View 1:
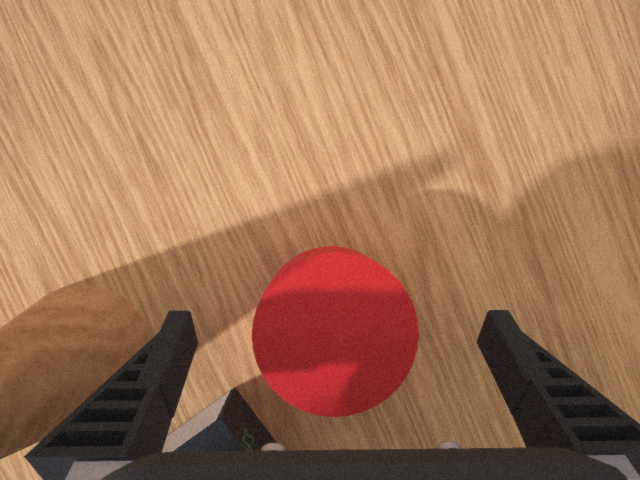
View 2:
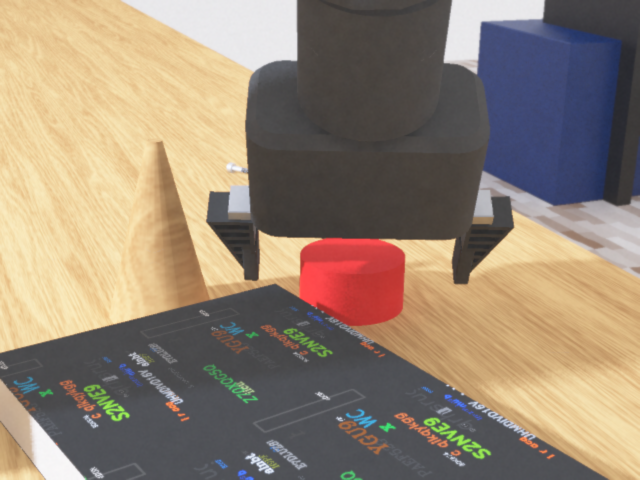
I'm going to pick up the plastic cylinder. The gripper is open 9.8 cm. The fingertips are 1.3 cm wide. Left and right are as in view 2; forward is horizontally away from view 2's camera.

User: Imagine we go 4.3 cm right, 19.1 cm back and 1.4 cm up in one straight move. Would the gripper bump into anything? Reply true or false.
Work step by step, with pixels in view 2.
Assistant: Path of the gripper's tip: (355, 270) to (513, 453)
Height above the table: 1.8 cm to 3.3 cm
After 2.4 cm, a finger hits the book at (264, 287).
Answer: true
